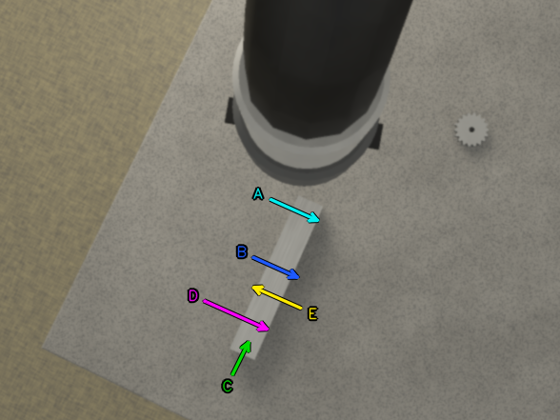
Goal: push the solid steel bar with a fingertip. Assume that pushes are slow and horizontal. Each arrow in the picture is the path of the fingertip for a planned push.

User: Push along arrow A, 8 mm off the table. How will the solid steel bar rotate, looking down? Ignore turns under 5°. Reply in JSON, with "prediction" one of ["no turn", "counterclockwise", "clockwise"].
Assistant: {"prediction": "clockwise"}
